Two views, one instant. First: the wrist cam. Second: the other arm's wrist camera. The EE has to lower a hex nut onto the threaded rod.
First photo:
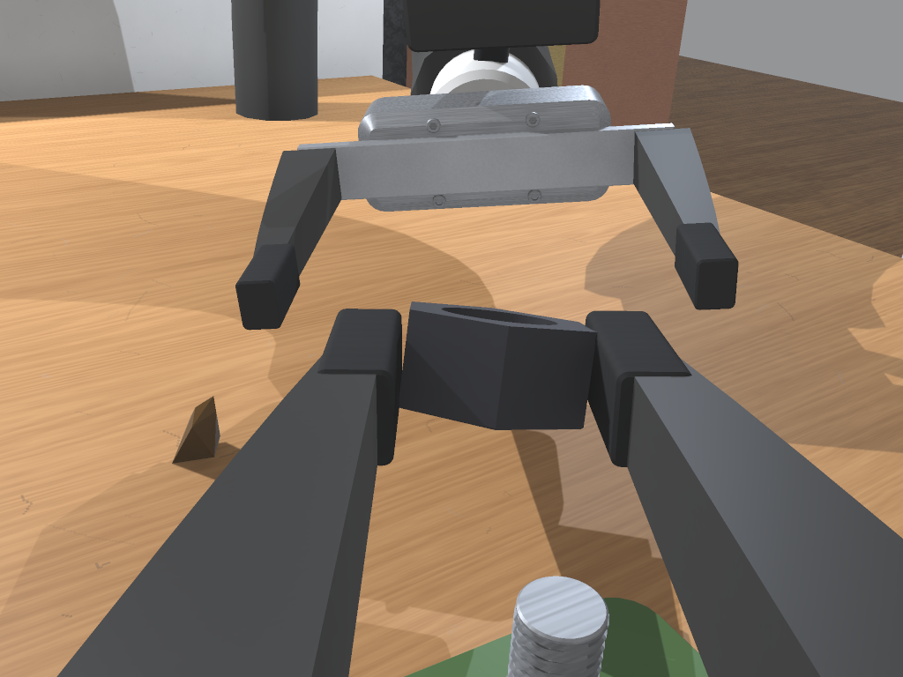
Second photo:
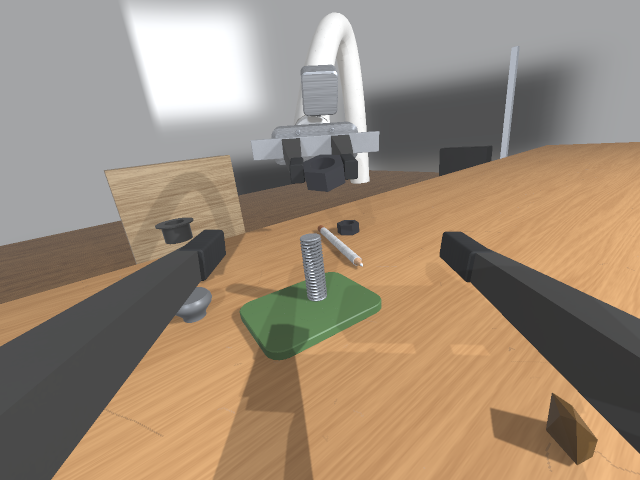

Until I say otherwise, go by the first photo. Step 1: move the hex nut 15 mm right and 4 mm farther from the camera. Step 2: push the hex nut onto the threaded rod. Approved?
No. Swing the hex nut's rear end 20° closer to the camera, pivoting on its bottom. Then make that move, and guide it straight on.
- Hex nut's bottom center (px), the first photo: (487,408)
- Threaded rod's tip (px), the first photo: (562,606)
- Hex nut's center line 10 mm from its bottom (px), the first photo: (496,340)
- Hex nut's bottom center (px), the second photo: (325,181)
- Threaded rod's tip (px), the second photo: (310,236)
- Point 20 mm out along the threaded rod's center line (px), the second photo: (306,210)
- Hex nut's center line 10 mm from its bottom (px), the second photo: (323,168)
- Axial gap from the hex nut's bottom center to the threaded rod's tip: 38 mm
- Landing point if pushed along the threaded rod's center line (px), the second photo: (330,233)
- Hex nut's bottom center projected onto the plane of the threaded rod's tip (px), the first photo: (471,608)

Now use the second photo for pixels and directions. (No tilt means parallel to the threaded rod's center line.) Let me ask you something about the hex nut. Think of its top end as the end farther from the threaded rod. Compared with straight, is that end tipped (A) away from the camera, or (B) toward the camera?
B
